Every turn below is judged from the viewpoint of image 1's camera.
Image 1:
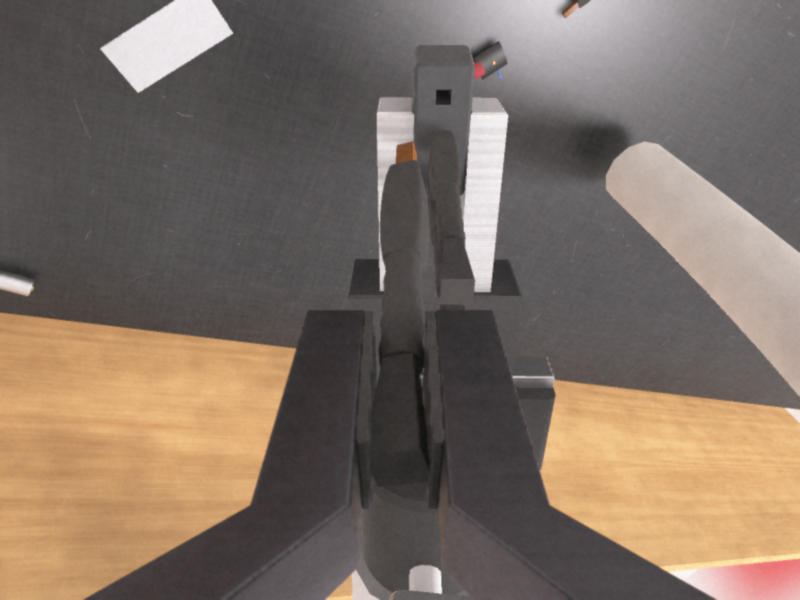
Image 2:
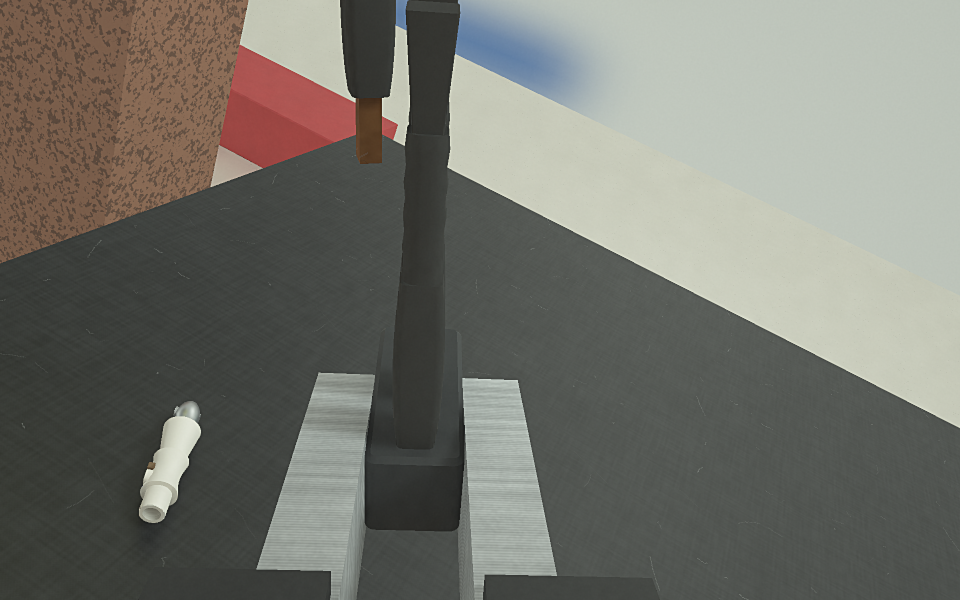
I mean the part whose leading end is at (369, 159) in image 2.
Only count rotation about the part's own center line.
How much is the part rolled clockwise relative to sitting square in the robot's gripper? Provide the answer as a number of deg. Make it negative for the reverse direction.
-14
